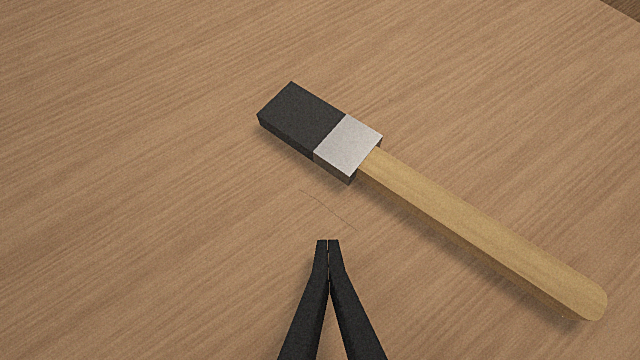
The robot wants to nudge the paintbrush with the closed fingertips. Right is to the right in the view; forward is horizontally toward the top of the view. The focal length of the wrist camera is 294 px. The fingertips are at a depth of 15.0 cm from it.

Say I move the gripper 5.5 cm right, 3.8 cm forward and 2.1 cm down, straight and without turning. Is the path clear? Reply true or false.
false

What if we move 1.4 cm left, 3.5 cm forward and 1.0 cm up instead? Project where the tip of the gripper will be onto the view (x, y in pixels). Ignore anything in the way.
(300, 181)

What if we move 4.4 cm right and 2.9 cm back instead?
(423, 314)
